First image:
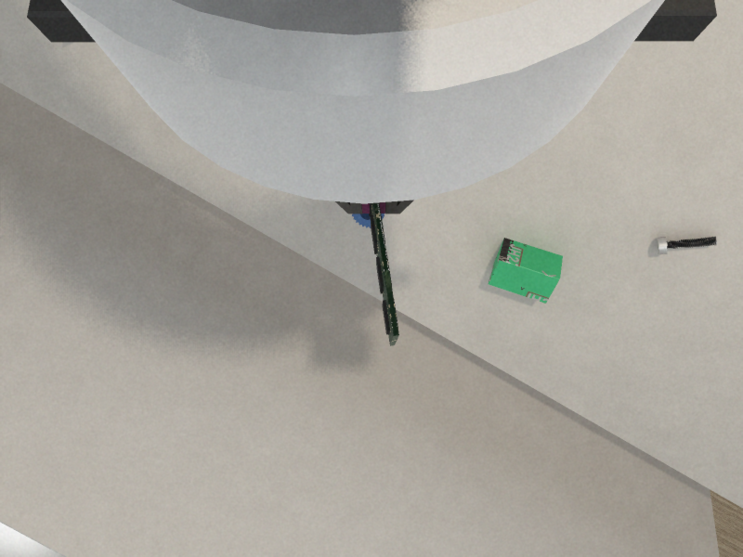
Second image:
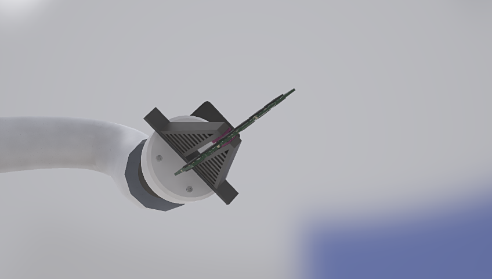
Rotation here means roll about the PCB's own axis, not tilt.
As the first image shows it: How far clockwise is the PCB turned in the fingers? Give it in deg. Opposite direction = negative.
-9
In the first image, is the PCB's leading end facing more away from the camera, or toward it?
away
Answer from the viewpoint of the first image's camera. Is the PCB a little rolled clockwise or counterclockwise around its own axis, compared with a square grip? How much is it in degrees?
counterclockwise, 9 degrees
